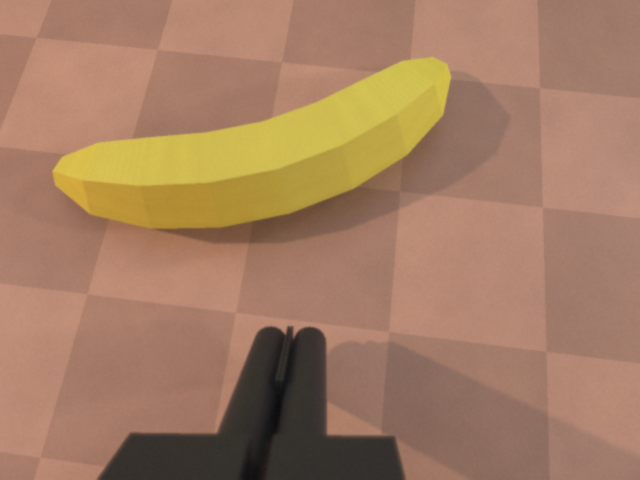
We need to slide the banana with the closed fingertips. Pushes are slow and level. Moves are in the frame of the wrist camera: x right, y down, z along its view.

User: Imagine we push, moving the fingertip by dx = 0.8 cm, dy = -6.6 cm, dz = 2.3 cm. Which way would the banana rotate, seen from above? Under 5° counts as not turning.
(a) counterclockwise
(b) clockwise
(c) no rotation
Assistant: a

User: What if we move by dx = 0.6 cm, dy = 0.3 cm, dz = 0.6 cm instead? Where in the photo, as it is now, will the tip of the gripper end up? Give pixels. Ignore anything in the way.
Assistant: (311, 361)

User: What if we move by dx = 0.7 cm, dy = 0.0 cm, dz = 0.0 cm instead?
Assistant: (314, 357)

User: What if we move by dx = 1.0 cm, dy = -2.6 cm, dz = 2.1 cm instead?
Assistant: (323, 267)

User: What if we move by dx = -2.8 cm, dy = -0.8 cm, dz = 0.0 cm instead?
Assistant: (199, 330)

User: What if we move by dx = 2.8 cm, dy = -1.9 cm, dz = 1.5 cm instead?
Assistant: (376, 287)

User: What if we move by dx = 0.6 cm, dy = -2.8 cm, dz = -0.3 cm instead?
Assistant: (311, 263)
